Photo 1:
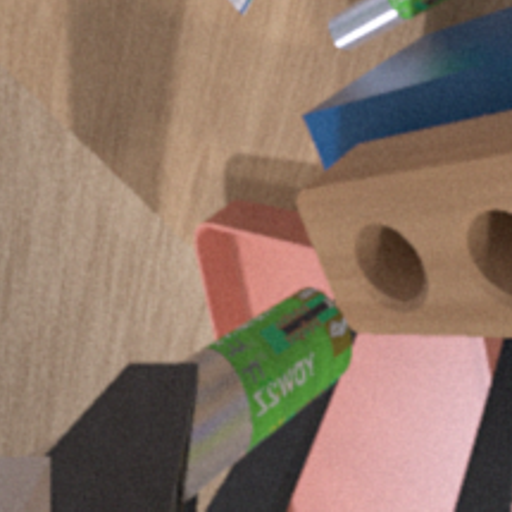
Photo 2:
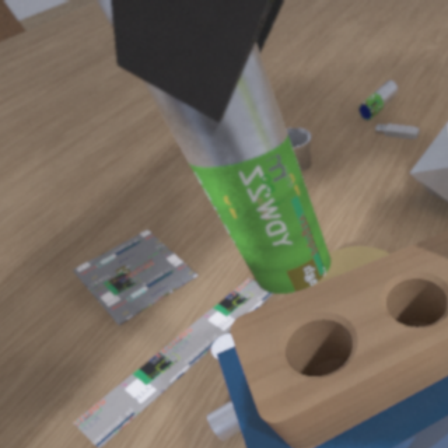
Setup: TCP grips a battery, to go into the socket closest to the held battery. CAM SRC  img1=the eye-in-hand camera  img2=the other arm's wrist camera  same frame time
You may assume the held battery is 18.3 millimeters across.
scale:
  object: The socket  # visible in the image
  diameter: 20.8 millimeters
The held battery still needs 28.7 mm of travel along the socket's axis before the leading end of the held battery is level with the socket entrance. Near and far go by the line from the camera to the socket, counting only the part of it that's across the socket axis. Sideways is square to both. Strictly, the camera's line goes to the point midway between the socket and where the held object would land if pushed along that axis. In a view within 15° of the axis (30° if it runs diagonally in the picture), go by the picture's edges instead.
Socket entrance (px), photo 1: (385, 266)
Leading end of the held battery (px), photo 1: (321, 331)
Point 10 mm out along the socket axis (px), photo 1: (364, 290)
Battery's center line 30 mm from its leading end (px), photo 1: (212, 406)
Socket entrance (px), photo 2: (318, 343)
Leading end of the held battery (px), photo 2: (294, 270)
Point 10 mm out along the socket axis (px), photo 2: (310, 325)
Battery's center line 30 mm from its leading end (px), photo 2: (234, 136)
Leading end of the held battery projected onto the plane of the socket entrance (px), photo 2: (320, 334)
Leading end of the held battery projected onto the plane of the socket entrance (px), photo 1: (386, 255)
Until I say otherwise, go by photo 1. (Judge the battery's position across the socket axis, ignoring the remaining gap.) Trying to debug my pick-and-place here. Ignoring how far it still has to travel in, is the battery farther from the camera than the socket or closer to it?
Closer
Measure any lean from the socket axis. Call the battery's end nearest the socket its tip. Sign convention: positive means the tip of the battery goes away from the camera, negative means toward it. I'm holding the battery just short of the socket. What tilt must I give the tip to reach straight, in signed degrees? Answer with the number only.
-5
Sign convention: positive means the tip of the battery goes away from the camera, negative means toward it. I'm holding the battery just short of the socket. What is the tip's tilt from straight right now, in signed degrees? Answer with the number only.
5
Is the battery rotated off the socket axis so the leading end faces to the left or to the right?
Right
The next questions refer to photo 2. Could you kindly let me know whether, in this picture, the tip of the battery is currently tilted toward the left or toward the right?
The tip is tilted toward the right.
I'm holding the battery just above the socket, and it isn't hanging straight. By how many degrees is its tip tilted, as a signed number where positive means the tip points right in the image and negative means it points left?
2°
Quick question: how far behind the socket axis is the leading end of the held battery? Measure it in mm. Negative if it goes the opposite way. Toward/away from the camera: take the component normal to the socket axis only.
+2.9
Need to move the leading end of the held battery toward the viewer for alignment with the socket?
Yes
